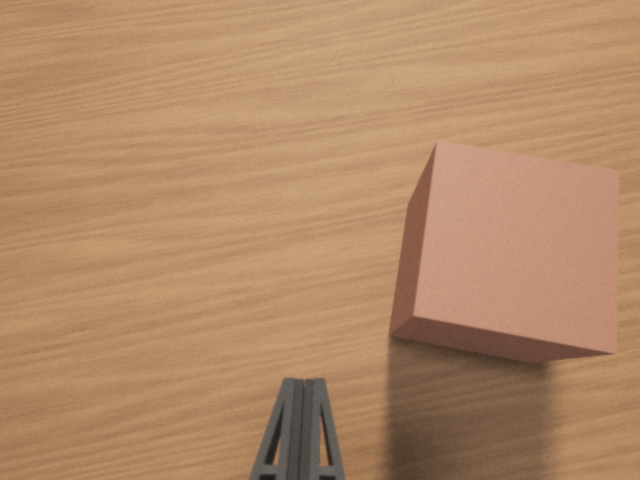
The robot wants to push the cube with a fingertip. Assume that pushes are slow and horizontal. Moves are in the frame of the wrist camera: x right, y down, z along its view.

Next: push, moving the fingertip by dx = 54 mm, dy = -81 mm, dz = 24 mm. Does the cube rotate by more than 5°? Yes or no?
Yes

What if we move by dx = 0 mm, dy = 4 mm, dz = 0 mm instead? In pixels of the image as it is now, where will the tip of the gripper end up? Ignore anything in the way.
[304, 399]

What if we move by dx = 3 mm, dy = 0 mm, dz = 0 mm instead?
[314, 384]

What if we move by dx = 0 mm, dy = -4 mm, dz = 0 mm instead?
[304, 372]
